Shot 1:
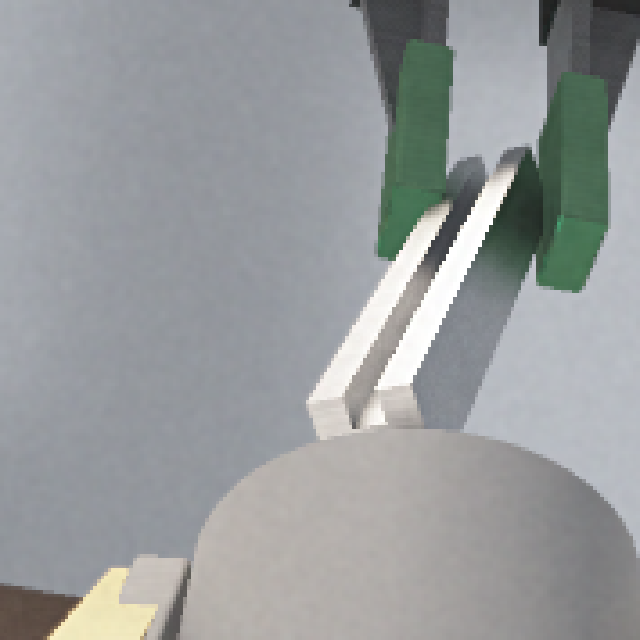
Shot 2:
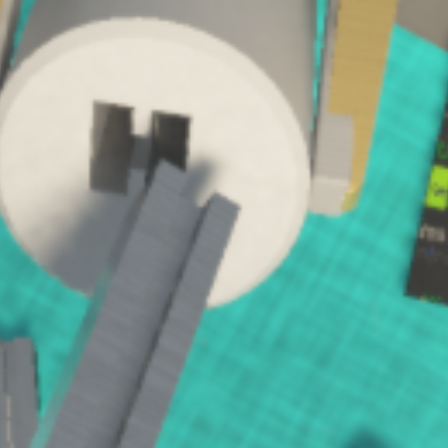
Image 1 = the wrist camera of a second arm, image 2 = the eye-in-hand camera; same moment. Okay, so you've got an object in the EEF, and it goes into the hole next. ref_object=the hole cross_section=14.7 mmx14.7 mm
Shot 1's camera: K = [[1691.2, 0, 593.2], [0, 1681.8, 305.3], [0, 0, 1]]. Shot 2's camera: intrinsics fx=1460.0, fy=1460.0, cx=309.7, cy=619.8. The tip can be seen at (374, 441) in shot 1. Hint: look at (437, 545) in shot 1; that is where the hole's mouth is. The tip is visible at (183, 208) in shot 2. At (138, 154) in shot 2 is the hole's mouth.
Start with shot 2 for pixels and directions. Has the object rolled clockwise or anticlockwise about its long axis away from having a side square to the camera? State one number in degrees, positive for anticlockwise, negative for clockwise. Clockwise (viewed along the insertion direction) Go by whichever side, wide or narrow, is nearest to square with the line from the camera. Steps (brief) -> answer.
Across its tip, its midline runs from (144, 185) to (222, 231)
Square to the camera, that would run from (141, 190) to (225, 226)
So it's rolled about 10° clockwise
So: -10
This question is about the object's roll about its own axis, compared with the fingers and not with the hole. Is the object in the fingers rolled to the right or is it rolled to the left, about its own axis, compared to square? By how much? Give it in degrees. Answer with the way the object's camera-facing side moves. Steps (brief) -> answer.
Across its tip, its midline runs from (144, 185) to (222, 231)
Square in the fingers, that would run from (140, 200) to (227, 216)
So it's rolled about 29° to the right
So: right, 29°
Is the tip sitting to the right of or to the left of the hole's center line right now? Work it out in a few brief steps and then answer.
Tip at (183, 208), hole at (138, 154)
Gap along the axis ≈ 15.2 mm
Pushed straight in, it lands at (191, 157)
Its miss has a component of 53.1 px to the right
Scale that way ≈ 6.58 px/mm
Offset = 53.1 / 6.58 = 8.1 mm
So: right
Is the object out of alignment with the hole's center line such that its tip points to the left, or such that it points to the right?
right
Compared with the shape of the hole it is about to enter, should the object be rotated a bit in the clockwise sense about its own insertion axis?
No
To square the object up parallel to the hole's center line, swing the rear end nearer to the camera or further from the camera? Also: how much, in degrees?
nearer, 18°
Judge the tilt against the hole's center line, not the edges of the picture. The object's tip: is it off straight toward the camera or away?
Toward, by 18°.
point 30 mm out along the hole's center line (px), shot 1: (447, 367)
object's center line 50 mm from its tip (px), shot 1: (453, 286)
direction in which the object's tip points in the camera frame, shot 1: [-0.11, 0.38, -0.92]
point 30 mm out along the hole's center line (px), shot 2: (116, 259)
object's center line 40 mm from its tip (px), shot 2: (101, 421)
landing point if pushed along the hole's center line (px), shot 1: (365, 537)
